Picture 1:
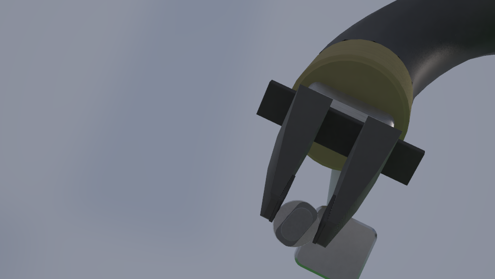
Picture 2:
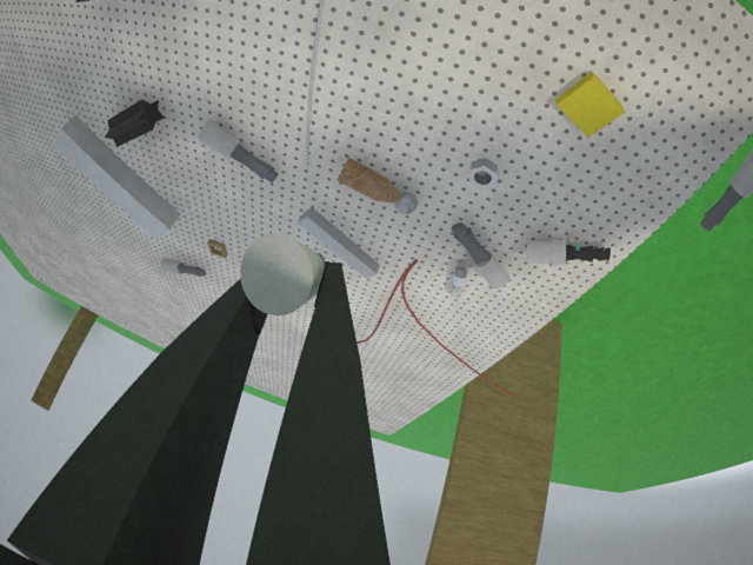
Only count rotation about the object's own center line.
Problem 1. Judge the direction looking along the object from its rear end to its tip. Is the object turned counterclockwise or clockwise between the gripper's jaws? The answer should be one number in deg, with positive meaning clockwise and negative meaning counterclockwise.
-15
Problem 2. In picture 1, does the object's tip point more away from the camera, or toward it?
toward
